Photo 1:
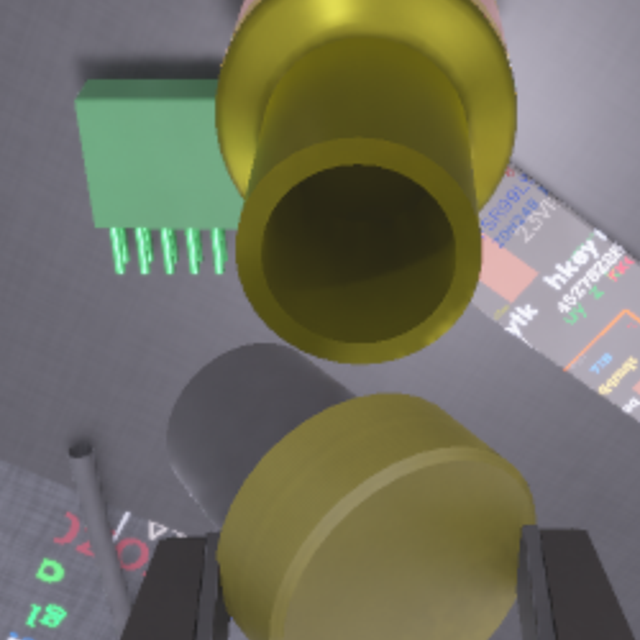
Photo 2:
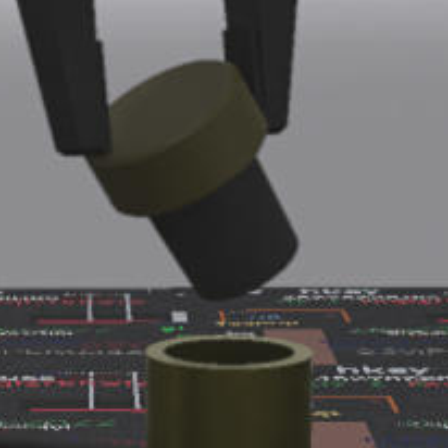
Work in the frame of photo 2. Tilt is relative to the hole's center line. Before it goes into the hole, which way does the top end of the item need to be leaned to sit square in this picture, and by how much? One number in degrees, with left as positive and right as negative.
-27°
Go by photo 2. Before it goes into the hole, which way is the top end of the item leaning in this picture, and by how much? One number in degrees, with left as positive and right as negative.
27°
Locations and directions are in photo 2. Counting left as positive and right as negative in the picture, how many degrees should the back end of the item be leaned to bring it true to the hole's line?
-27°
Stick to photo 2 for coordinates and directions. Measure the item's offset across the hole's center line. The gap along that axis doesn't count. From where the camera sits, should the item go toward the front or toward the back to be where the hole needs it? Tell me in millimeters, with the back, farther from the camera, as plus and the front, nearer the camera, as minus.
-21.3 mm
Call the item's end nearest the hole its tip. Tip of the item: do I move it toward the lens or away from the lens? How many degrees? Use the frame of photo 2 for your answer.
Toward the lens, 20°
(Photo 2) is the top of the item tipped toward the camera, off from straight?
yes
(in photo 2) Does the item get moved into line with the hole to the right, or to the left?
left
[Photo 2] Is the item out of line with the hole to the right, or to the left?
right
